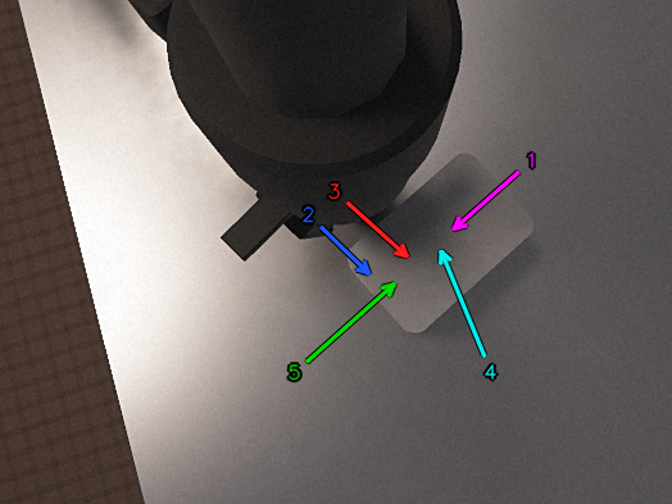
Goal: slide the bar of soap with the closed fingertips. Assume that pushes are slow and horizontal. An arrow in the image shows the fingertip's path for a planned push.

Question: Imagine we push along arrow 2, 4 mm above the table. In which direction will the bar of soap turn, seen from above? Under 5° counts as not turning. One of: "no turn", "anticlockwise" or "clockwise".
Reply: anticlockwise
